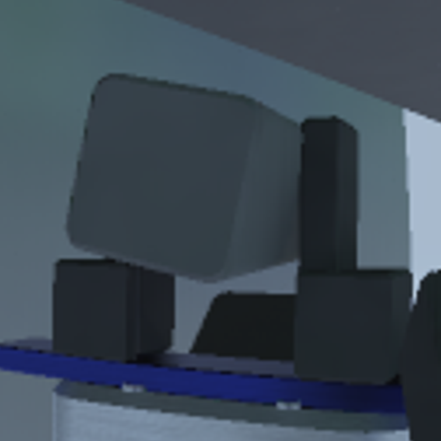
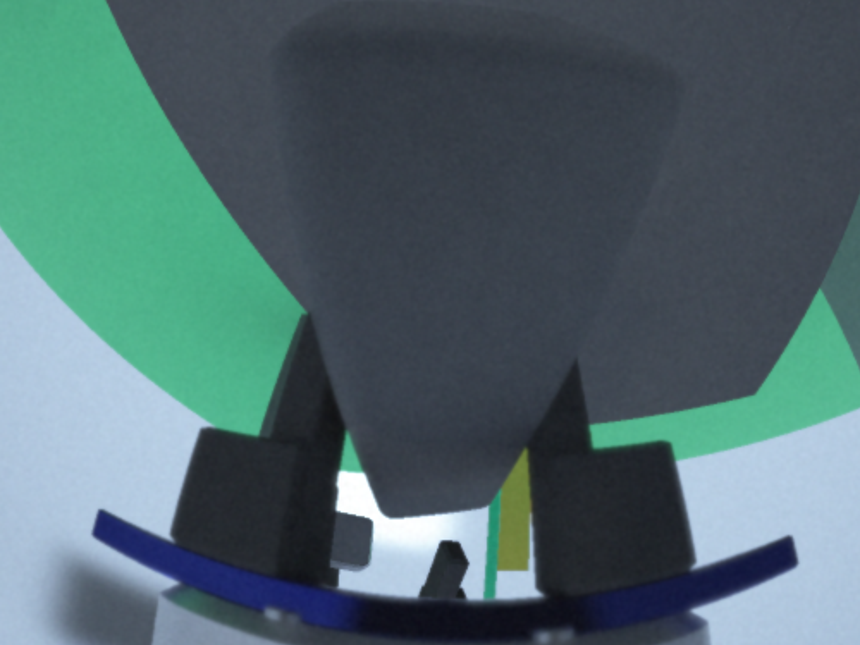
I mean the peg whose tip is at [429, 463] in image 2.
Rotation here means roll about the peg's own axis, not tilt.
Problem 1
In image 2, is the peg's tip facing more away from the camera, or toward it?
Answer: away
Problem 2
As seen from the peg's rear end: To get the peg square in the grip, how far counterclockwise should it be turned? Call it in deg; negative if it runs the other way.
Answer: -11.6
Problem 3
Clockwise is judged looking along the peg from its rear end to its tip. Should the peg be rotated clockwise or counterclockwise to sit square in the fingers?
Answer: clockwise
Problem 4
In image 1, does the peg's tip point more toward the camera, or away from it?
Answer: toward
